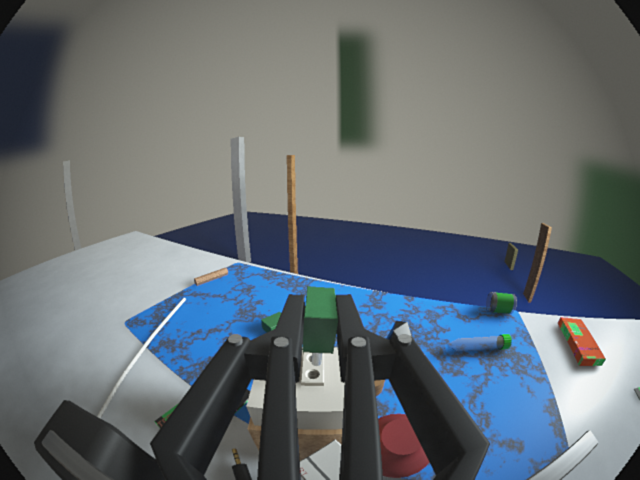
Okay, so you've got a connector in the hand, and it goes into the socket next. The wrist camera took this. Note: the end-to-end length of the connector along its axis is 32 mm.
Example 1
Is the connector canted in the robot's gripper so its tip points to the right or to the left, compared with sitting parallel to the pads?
Left
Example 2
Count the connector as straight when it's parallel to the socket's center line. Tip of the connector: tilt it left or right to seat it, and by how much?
Right by 4°
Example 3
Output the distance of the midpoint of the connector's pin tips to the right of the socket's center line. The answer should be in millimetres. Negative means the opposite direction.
2
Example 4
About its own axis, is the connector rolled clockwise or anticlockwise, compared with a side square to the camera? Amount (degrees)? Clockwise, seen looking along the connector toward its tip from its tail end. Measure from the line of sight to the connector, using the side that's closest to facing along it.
Anticlockwise, 3°
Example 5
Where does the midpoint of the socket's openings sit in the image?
(312,365)
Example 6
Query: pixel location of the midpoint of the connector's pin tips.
(316,354)
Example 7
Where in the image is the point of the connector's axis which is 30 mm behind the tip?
(320,304)
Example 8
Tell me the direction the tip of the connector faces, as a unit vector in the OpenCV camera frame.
[-0.07, 0.95, 0.29]
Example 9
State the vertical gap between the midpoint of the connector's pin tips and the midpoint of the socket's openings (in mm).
9 mm
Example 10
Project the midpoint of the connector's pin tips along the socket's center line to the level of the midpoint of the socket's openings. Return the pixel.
(316,366)
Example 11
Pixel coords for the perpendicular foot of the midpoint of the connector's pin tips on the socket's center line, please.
(312,353)
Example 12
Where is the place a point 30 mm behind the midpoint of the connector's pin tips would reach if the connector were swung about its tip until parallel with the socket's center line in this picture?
(315,304)
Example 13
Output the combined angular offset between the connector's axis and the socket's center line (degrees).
4°
